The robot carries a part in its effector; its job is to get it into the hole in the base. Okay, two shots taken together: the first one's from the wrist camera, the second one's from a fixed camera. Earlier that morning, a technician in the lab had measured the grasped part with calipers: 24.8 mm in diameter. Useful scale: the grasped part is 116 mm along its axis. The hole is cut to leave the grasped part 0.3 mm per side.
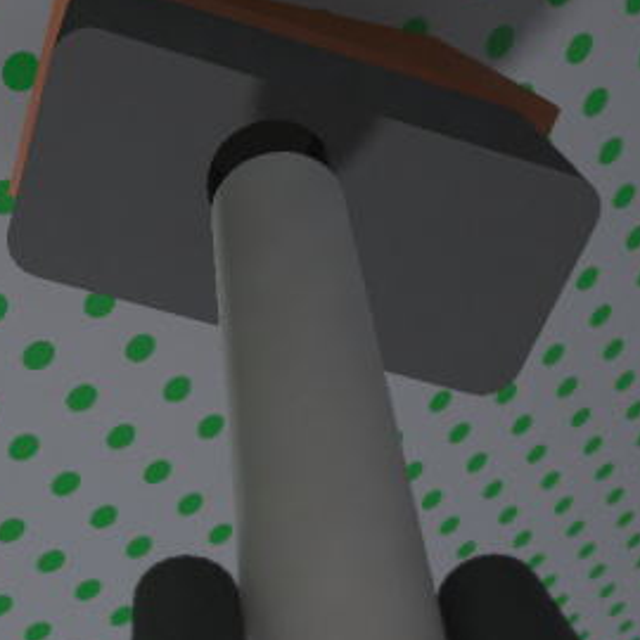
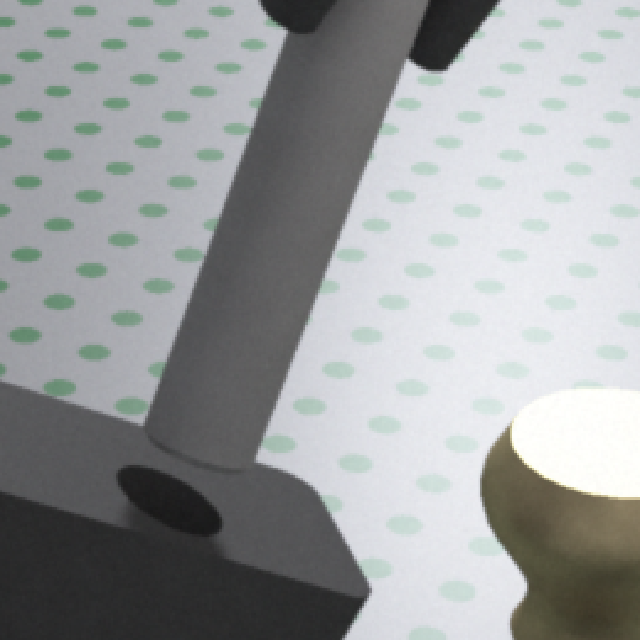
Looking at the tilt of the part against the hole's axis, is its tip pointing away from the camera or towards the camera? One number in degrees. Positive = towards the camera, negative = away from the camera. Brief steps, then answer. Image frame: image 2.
If it were straight, the part would be seen about 68° from end-on
It's seen about 76° from end-on
Its rear end leans 76 - 68 = 8° away from the camera, so its tip points towards the camera
So: 8
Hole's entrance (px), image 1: [271, 183]
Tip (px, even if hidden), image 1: [277, 205]
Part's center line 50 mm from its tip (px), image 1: [303, 379]
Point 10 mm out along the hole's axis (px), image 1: [276, 201]
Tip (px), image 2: [195, 453]
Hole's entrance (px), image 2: [169, 500]
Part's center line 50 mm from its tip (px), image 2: [276, 233]
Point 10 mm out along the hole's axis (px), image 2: [190, 462]
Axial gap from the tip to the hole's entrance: 12.1 mm
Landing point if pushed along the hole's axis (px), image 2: [169, 500]
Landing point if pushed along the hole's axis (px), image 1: [271, 184]

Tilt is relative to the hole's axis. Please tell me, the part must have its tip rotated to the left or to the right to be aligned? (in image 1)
To the left.

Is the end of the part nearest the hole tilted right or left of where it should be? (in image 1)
right

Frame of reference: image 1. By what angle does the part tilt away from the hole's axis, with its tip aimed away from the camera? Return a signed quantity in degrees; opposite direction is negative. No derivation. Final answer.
-11

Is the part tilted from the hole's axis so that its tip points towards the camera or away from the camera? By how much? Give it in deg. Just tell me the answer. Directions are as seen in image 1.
Towards, 11 degrees
